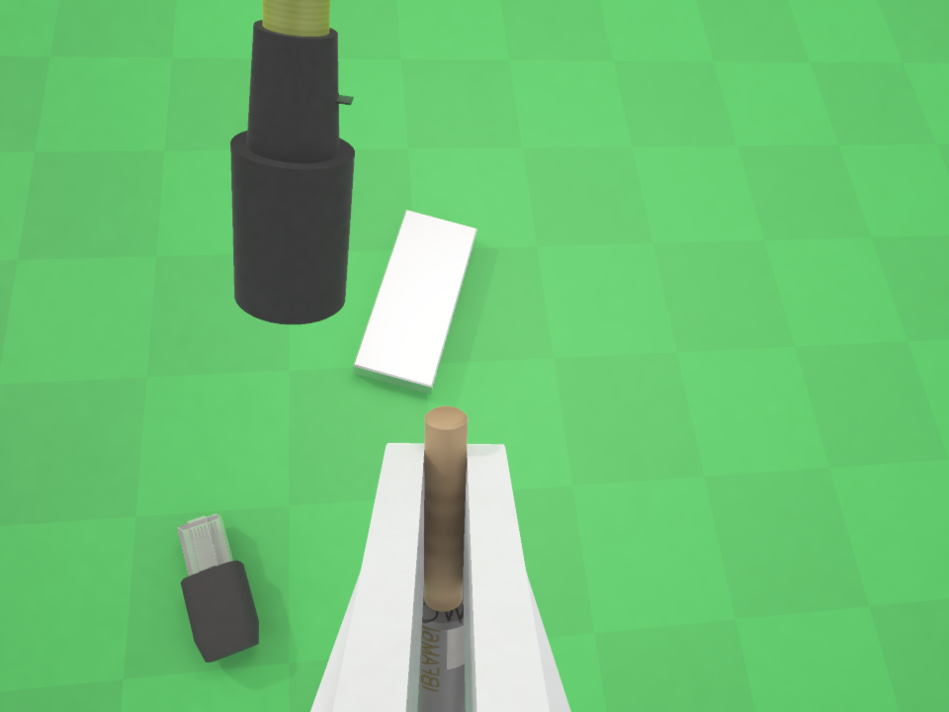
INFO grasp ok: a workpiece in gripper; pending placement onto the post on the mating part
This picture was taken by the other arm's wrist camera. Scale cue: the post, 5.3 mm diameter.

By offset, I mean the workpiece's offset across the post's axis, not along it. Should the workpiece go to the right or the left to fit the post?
It should go to the right.
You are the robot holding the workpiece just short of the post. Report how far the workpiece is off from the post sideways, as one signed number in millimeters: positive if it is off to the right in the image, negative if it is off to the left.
-20 mm
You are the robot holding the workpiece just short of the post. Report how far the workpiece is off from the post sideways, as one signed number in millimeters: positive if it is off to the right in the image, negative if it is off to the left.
-20 mm
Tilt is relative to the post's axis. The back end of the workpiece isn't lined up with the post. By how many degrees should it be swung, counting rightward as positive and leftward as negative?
-6°
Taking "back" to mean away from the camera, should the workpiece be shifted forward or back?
forward
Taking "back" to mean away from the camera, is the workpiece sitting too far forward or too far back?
too far back
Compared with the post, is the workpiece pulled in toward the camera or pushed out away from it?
Pushed out
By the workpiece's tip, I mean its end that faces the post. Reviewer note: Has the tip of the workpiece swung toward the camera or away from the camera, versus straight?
The tip has swung 8° away from the camera.
